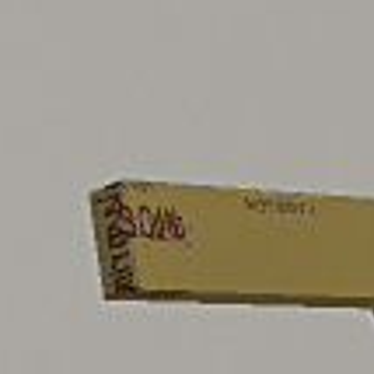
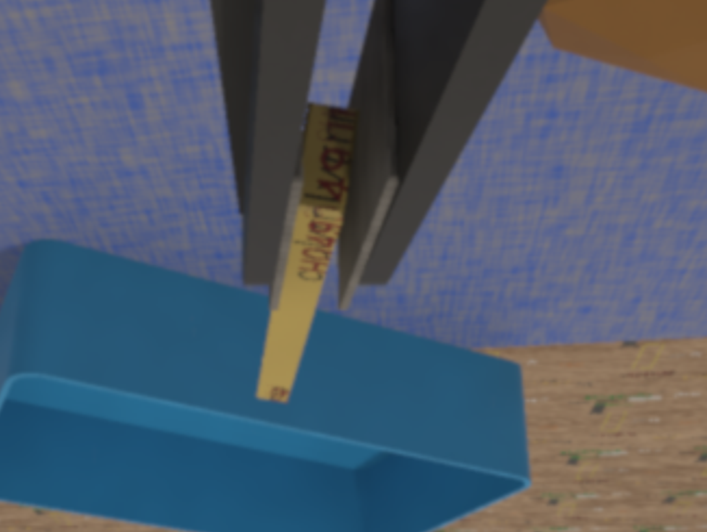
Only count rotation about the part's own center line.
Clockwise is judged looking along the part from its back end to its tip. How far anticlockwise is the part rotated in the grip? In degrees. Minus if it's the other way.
-10
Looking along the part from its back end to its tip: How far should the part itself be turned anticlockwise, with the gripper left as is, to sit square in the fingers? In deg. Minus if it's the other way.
10
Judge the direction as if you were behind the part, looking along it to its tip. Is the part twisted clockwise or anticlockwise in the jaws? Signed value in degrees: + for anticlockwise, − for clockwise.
-10
